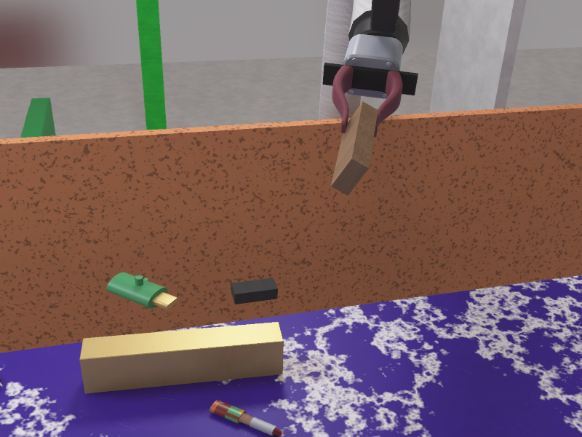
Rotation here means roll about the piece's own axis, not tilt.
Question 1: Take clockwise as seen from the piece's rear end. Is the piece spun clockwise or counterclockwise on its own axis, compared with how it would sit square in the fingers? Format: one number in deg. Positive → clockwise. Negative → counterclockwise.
-26
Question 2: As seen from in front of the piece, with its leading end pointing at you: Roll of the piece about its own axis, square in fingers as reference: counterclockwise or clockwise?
clockwise
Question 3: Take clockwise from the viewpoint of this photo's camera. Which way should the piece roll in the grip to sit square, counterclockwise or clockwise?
counterclockwise
